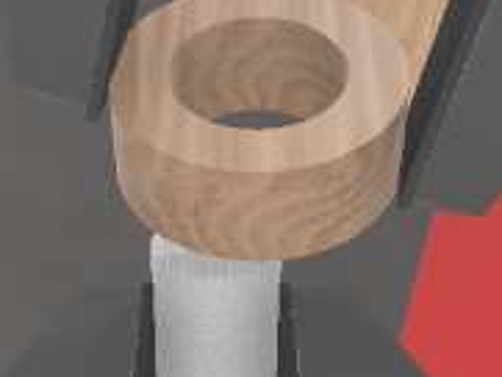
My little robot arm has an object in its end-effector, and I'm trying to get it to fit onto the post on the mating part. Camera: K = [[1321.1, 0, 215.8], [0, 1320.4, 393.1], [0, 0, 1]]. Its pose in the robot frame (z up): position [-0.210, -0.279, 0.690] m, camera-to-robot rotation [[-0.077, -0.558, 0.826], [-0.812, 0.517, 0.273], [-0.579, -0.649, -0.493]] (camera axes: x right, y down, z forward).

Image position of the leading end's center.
(258, 163)

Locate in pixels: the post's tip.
(216, 243)

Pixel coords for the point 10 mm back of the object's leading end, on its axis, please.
(258, 78)

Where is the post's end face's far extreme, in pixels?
(217, 211)

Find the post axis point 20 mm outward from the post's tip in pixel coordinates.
(216, 57)

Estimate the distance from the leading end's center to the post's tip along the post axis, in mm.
11

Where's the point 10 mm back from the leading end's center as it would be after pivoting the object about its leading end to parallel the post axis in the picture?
(260, 64)

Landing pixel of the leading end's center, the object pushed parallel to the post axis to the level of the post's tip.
(256, 257)

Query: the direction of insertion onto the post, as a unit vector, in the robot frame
[0.04, 0.58, -0.82]

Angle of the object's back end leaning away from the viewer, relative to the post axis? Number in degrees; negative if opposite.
-14

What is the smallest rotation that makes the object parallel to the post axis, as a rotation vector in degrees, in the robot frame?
[3, 11, 8]

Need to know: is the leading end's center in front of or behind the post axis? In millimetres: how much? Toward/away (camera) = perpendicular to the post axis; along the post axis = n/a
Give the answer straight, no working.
3 mm in front

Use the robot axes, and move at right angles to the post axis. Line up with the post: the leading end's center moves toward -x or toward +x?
+x
